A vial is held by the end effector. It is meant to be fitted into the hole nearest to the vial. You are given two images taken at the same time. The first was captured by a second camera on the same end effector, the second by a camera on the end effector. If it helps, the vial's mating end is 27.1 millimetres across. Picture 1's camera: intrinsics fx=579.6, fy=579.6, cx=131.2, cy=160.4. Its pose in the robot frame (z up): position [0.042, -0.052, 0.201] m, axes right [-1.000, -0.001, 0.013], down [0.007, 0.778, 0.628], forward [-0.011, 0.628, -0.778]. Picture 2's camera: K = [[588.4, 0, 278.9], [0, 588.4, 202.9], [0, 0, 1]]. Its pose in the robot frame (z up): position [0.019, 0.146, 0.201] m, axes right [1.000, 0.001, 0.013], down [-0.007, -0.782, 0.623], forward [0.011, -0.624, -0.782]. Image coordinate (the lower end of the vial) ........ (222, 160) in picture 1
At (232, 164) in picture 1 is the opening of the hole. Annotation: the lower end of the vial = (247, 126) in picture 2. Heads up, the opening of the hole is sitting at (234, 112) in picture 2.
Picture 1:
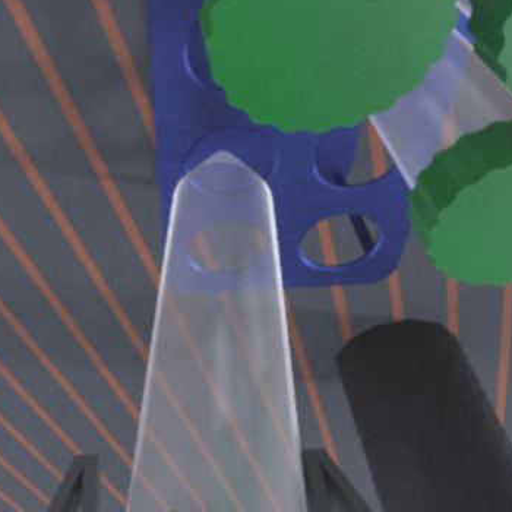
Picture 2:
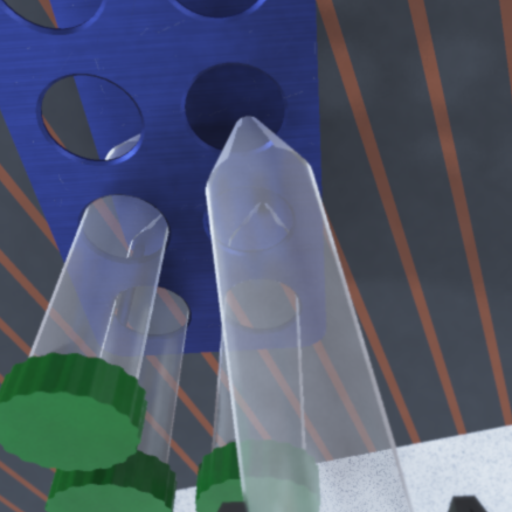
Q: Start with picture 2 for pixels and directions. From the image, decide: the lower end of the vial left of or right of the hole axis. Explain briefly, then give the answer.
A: Tip at (247, 126), hole at (234, 112)
Gap along the axis ≈ 2.0 mm
Pushed straight in, it lands at (247, 122)
Its miss has a component of 13.8 px right
Scale that way ≈ 3.61 px/mm
Offset = 13.8 / 3.61 = 3.8 mm
So: Right
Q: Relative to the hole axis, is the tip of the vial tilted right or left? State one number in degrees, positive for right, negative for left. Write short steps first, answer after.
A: Tip at (247, 126)
50 mm back along its center line: (277, 270)
If it were straight, that would be at (240, 249)
The difference has a component of 39.7 px right
At about 4.65 px/mm, that's 39.7 / 4.65 = 8.5 mm
Its back end leans asin(8.5 / 50) = 10° that way, so its tip points left
So: -10
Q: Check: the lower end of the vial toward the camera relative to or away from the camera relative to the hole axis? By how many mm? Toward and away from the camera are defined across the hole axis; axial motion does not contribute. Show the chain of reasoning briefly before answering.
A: Picture 2: tip at (247, 126), hole at (234, 112)
Picture 1: tip at (222, 160), hole at (232, 164)
Let g be the gap along the axis, d the offset away from picture 2's camera, and s the offset to the right in picture 2
s ≈ 3.8 mm
In picture 2 it looks 3.3 mm out along the axis: 0.5 g + 0.87 d - 0.02 s = 3.3
In picture 1 it looks -1.8 mm out along the axis: 0.65 g - 0.71 d - 0.29 s = -1.8
Solving: g = 1.9 mm, d = 2.8 mm
So: Away, 2.8 mm
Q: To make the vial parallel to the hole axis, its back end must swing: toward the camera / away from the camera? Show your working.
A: Tip at (247, 126)
50 mm back along its center line: (277, 270)
If it were straight, that would be at (240, 249)
The difference has a component of 21.4 px away from the camera
At about 3.36 px/mm, that's 21.4 / 3.36 = 6.4 mm
Its back end leans asin(6.4 / 50) = 7° that way, so its tip points toward the camera
So: Toward
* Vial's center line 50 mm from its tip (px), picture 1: (220, 265)
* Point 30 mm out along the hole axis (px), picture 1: (248, 232)
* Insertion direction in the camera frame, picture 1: [-0.01, -0.63, 0.78]
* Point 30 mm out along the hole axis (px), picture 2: (228, 176)
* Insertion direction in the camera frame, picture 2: [-0.01, -0.62, 0.78]
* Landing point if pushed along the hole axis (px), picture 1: (222, 156)
